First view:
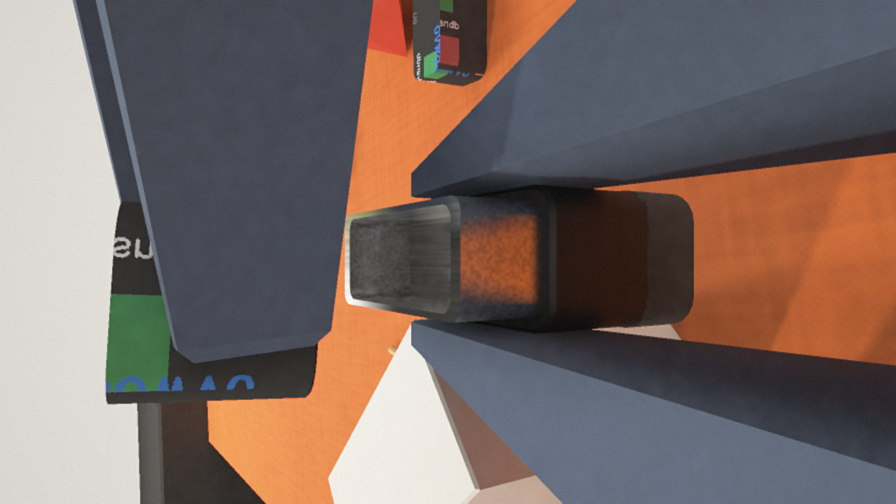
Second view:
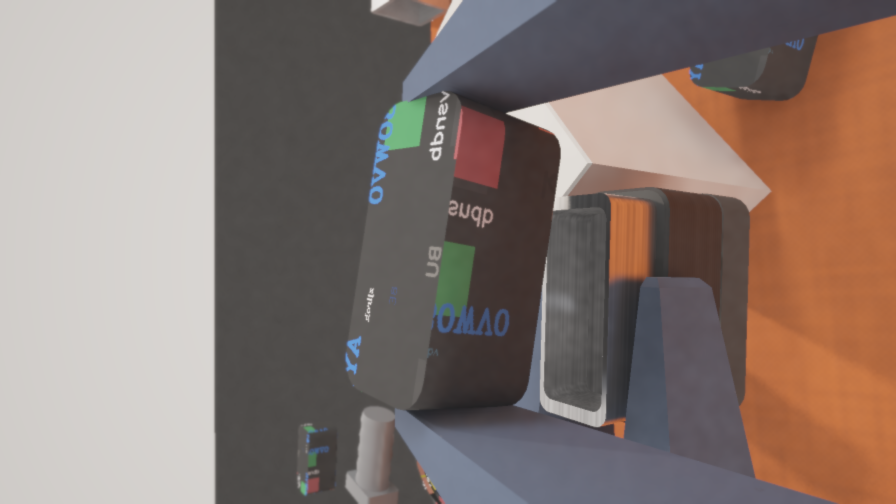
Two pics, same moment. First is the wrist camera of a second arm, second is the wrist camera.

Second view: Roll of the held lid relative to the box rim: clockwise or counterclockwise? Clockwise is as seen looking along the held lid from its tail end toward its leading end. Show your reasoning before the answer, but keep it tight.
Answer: Across its leading end, its midline runs from (480,396) to (518,133)
Matched to the box rim, that would run from (484,397) to (513,134)
So it's rolled about 3° clockwise
=> Clockwise

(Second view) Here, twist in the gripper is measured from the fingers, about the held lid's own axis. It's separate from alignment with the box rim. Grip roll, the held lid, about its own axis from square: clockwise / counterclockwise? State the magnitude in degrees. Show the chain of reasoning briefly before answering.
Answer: Across its leading end, its midline runs from (480,396) to (518,133)
Square in the fingers, that would run from (484,398) to (513,134)
So it's rolled about 3° clockwise
=> Clockwise, 3 degrees

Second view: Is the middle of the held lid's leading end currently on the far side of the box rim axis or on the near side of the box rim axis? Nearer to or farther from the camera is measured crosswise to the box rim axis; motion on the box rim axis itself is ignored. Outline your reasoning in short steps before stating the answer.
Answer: The second view: leading end at (499,264), box rim at (573,307)
The first view: leading end at (290,293), box rim at (391,259)
Let g be the gap along the axis, d the offset away from the second view's camera, and s the offset downward in the second view
s ≈ -7.4 mm
In the second view it looks 11.5 mm out along the axis: 0.68 g + 0.73 d + 0.04 s = 11.5
In the first view it looks 4.9 mm across the axis (down is positive): 1.0 d - 0.06 s = 4.9
Solving: g = 12.6 mm, d = 4.5 mm
=> Far side

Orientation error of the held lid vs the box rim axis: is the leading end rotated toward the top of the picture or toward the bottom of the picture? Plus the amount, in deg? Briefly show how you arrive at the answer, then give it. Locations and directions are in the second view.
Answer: Leading end at (499,264)
10 mm back along its center line: (452,256)
If it were straight, that would be at (449,263)
The difference has a component of 7.1 px toward the top of the picture
At about 6.47 px/mm, that's 7.1 / 6.47 = 1.1 mm
Its tail end leans asin(1.1 / 10) = 6° that way, so its leading end points toward the bottom of the picture
=> Down, 6 degrees

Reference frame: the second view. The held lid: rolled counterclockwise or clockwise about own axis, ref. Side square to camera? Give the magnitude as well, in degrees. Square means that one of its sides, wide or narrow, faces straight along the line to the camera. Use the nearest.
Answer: Counterclockwise, 2 degrees

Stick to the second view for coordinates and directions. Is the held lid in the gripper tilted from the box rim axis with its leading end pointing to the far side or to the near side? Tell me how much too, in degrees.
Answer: Far side, 4 degrees

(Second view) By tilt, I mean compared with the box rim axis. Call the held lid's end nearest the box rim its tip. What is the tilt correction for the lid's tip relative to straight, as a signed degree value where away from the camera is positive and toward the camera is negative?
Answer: -4°
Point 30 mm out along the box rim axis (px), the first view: (157,259)
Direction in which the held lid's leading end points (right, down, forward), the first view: [0.91, 0.06, 0.40]
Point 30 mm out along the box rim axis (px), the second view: (424,313)
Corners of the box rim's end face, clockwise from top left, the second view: (544,198), (611,191), (605,430), (539,408)
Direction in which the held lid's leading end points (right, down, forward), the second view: [0.77, 0.13, 0.62]
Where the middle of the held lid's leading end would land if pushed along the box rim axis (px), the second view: (553,264)
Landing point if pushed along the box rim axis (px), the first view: (372,290)
